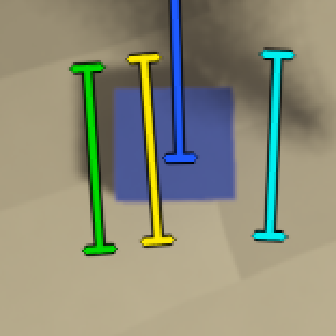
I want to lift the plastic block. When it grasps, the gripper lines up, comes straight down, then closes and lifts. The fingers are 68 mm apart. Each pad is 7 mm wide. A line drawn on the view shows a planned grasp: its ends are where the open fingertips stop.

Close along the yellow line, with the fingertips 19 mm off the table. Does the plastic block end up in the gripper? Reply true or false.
true
